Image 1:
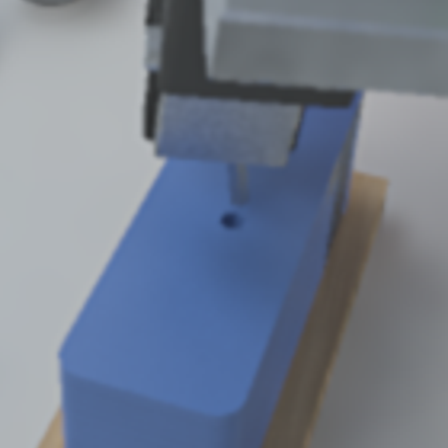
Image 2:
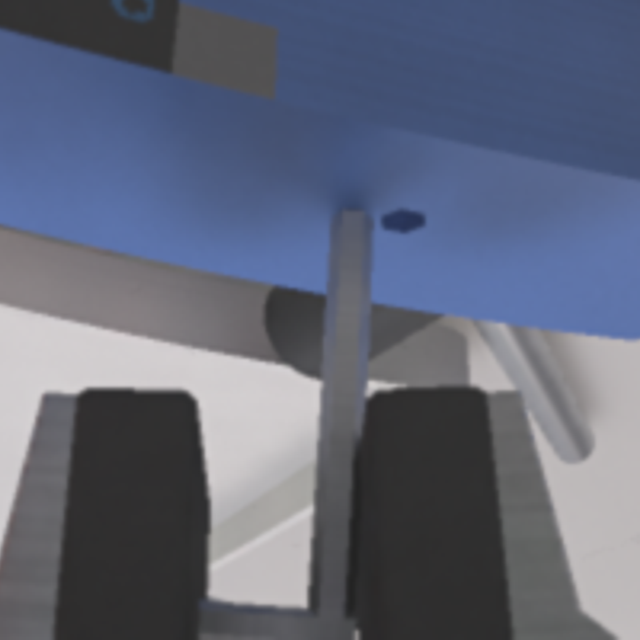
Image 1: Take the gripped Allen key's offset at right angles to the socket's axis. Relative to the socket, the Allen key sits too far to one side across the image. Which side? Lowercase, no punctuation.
right
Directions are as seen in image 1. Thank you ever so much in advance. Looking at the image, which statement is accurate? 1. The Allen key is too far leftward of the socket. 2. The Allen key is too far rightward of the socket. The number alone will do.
2
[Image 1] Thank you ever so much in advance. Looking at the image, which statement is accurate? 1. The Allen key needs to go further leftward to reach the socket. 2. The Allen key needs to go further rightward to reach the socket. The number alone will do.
1
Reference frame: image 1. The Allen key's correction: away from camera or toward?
Toward the camera.
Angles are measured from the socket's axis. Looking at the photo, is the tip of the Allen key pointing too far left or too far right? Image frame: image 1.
It's pointing too far right.
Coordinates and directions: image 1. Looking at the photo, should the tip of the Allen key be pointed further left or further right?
It should be pointed further left.
